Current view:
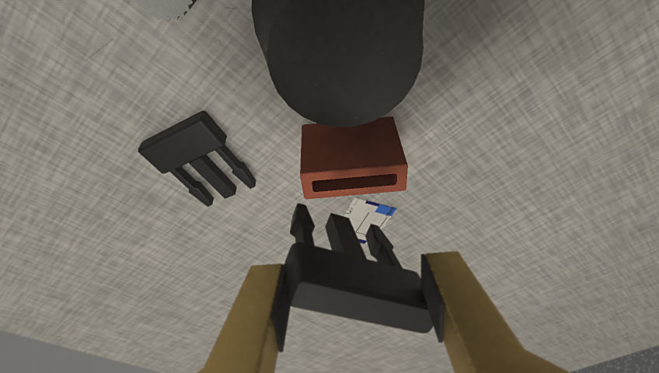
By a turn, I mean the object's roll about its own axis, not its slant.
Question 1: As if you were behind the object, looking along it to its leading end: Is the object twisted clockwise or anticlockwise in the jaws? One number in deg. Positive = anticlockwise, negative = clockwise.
-26
